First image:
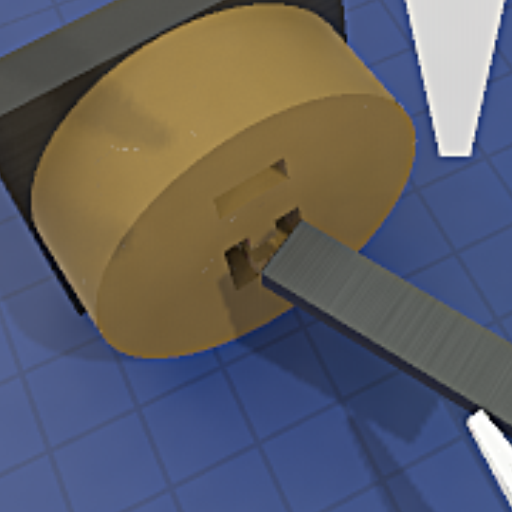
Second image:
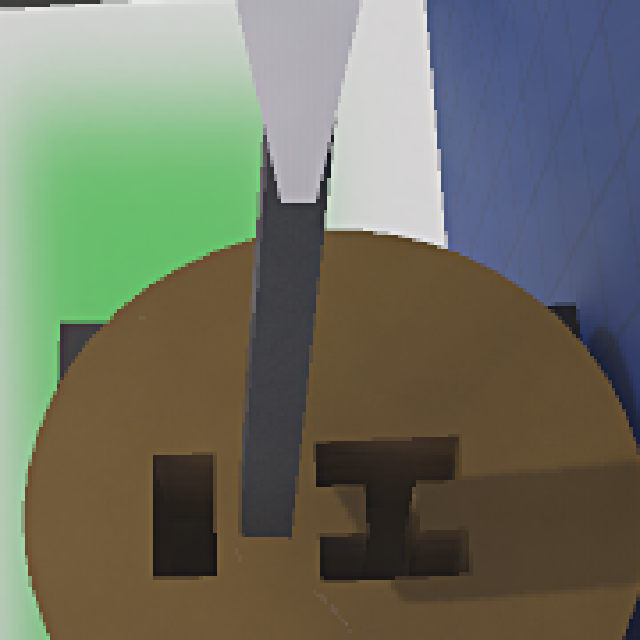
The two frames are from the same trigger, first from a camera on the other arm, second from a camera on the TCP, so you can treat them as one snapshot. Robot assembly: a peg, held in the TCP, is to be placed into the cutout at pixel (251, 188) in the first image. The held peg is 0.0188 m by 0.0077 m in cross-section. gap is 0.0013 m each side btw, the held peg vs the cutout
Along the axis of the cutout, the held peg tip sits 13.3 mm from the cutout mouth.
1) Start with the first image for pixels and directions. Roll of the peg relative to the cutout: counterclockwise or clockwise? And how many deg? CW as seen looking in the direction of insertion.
clockwise, 2°
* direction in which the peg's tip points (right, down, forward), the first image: [-0.86, -0.47, 0.22]
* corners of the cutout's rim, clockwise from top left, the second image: (152, 455), (214, 453), (216, 576), (152, 577)
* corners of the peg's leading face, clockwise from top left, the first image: (298, 221), (298, 232), (261, 281), (260, 270)
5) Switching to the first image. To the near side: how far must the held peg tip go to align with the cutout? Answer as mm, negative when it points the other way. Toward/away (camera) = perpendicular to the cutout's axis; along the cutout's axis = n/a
13.0
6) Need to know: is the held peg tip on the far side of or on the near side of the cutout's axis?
far side
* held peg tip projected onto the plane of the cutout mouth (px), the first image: (254, 216)
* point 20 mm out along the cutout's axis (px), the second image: (174, 474)
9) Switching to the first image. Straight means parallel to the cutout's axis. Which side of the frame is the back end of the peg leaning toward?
Right
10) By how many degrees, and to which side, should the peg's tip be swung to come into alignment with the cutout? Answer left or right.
21 degrees, right
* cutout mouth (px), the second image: (184, 514)
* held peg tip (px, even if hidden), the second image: (265, 493)
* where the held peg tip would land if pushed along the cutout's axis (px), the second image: (266, 519)
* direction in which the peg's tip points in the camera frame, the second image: [-0.07, 0.84, 0.54]
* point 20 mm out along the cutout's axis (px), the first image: (292, 242)
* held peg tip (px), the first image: (280, 251)
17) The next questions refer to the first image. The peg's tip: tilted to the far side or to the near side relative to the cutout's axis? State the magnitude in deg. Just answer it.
near side, 10°
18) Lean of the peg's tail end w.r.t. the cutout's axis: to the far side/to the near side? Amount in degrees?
far side, 10°
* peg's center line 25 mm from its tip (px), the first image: (358, 298)
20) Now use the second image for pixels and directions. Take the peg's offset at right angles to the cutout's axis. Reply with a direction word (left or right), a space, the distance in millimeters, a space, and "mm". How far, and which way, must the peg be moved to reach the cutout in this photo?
left 13.3 mm
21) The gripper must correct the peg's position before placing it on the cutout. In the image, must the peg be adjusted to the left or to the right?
To the left
